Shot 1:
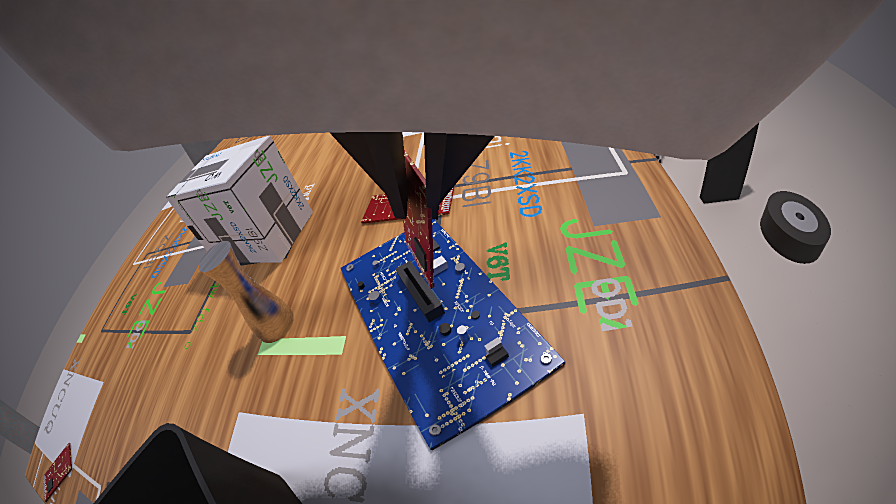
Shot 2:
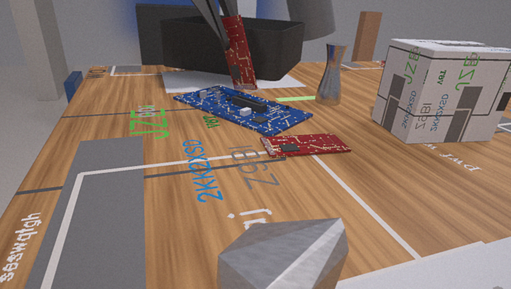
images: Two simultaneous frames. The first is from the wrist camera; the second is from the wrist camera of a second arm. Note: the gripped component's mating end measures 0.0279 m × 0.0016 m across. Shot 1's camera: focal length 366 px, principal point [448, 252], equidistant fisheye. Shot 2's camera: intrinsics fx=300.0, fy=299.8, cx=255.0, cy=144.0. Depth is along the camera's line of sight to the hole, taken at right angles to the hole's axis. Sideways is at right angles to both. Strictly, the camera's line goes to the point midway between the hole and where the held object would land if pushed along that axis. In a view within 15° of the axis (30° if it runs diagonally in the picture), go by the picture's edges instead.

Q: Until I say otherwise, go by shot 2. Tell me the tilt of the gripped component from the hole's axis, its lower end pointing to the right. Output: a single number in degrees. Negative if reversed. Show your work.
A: Lower end at [245, 89]
50 mm back along its center line: [230, 29]
If it were straight, that would be at [248, 28]
The difference has a component of 17.3 px to the left
At about 1.25 px/mm, that's 17.3 / 1.25 = 13.8 mm
Its tail end leans asin(13.8 / 50) = 16° that way, so its lower end points to the right
Final answer: +16
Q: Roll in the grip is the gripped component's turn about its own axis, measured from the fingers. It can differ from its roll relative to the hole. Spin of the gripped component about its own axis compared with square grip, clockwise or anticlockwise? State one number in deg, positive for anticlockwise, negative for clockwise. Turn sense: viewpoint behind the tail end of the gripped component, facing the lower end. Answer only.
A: +27
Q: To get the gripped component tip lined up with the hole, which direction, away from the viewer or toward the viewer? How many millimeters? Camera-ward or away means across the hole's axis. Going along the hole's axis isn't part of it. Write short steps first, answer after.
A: Shot 2: lower end at [245, 89], hole at [249, 100]
Shot 1: lower end at [419, 265], hole at [416, 285]
Let g be the gap along the axis, d the offset away from shot 2's camera, and s the offset to the right in shot 2
s ≈ -3.5 mm
In shot 2 it looks 9.4 mm out along the axis: 0.95 g + 0.32 d = 9.4
In shot 1 it looks 7.8 mm out along the axis: 0.69 g - 0.53 d + 0.5 s = 7.8
Solving: g = 11.1 mm, d = -3.6 mm
Final answer: away, 3.6 mm
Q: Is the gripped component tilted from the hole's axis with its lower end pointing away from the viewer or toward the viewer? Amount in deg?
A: toward, 2°
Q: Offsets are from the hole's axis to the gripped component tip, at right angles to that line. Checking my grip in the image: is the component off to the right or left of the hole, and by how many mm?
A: Left, 3.5 mm
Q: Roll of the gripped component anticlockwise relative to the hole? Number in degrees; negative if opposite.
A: -3
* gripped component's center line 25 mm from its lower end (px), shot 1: [416, 229]
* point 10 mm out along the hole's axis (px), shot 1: [410, 271]
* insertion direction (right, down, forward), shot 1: [0.23, 0.69, 0.69]
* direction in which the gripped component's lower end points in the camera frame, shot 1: [-0.01, 0.60, 0.80]
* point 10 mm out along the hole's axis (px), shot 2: [249, 89]
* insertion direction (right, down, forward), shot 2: [-0.05, 0.89, 0.45]
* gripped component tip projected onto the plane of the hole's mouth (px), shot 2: [245, 101]
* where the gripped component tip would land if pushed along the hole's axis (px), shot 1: [426, 280]
